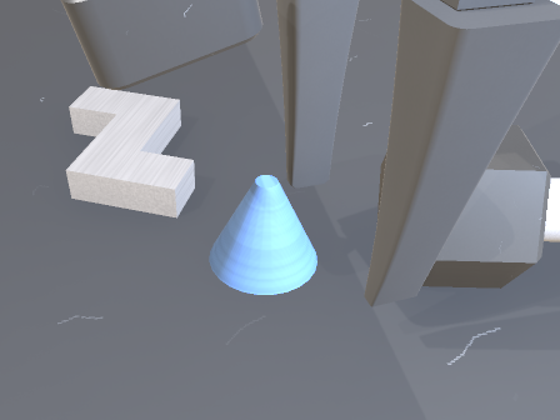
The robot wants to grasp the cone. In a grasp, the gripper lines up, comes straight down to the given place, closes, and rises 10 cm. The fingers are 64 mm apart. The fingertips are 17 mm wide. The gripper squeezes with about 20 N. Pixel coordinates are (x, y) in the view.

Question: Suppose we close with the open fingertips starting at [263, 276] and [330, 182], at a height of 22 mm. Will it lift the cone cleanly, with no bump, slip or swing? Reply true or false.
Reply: false
